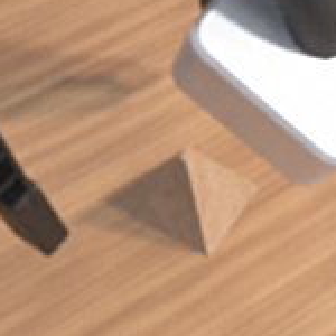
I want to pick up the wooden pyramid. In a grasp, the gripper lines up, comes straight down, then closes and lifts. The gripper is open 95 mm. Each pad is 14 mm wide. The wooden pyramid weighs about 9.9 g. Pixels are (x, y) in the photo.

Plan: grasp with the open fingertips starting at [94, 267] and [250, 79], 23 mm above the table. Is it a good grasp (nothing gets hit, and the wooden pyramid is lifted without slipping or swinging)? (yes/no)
yes
